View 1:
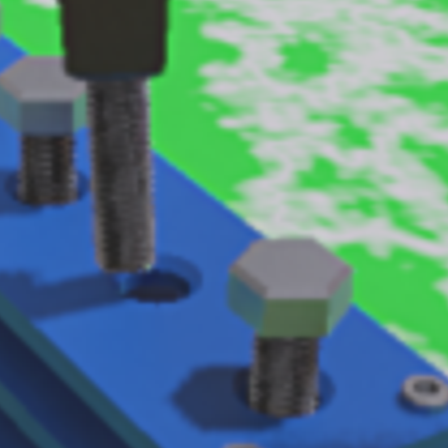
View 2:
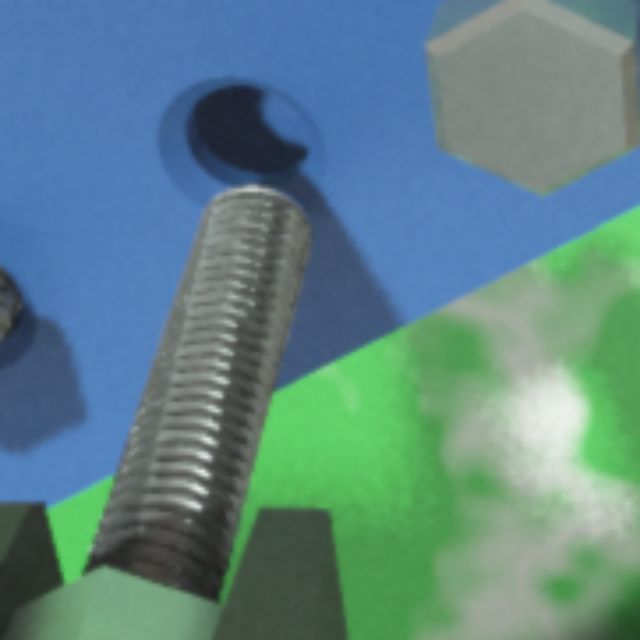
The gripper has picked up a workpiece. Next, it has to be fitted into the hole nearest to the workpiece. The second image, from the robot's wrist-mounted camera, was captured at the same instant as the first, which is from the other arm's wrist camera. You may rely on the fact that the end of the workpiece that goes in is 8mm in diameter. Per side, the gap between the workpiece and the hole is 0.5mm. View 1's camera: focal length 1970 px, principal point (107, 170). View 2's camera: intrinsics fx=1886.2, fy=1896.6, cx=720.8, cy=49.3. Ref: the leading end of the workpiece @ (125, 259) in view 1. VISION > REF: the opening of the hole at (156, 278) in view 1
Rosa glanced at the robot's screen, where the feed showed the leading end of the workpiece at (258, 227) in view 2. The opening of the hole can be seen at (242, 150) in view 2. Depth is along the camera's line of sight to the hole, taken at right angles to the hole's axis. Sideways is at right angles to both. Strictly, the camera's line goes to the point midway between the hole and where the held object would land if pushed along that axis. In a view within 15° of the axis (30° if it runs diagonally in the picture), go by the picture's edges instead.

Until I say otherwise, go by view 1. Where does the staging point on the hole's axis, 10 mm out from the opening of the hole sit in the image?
(157, 211)
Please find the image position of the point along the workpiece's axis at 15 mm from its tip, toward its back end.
(120, 159)
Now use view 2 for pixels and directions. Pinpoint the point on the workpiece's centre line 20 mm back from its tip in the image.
(199, 424)
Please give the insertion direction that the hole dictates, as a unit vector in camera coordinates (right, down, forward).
[0.03, -0.48, 0.87]
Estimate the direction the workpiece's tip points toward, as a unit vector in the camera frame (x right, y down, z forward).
[-0.03, -0.53, 0.85]
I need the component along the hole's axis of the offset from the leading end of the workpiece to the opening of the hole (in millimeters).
3.8
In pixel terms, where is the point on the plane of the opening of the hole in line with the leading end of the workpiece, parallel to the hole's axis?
(270, 197)
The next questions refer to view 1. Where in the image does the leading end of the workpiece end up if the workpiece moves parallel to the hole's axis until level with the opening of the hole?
(124, 284)
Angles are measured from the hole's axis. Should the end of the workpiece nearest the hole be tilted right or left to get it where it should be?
left
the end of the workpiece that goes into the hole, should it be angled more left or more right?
left
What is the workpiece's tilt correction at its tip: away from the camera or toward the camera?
The tip needs 3° toward the camera.
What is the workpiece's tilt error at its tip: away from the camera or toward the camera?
The tip is off by 3° away from the camera.
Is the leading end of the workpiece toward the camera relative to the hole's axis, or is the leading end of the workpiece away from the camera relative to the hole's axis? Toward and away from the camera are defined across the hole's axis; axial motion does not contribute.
Toward
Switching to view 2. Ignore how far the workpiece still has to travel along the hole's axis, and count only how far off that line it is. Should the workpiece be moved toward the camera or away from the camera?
toward the camera
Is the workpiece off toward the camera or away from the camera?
away from the camera
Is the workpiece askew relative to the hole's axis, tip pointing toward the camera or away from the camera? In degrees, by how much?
1 deg toward
